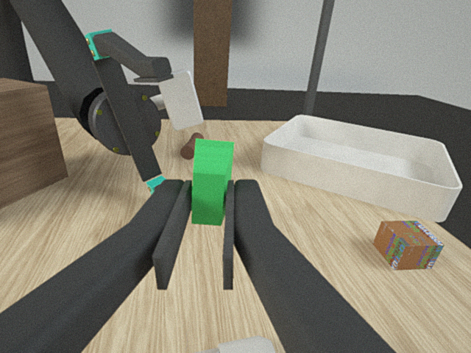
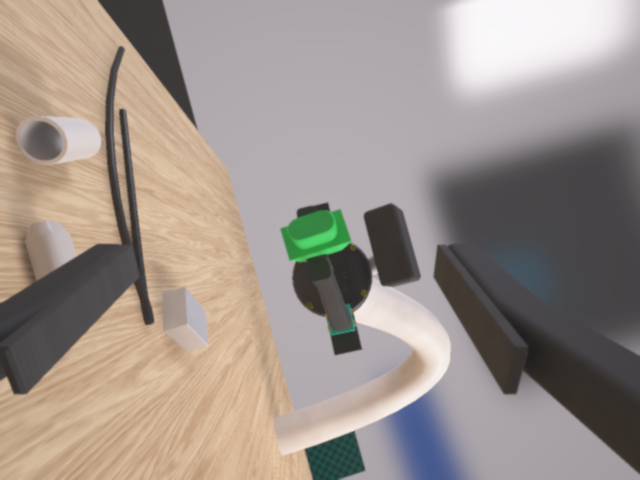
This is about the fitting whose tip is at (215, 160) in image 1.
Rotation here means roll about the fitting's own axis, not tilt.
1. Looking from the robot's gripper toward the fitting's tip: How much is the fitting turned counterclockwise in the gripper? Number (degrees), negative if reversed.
-5.0
